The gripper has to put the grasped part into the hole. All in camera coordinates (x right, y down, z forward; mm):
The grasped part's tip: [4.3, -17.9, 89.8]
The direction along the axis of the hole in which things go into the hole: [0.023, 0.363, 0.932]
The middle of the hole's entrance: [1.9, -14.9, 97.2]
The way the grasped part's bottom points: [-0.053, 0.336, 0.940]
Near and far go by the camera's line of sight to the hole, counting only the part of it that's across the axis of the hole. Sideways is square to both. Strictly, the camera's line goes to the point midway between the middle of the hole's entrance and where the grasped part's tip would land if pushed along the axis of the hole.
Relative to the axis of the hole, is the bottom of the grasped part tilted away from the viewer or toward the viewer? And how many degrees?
2° away

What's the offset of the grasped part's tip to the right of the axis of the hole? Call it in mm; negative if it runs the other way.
2.5

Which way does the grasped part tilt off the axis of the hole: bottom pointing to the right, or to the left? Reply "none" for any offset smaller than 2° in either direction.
Left
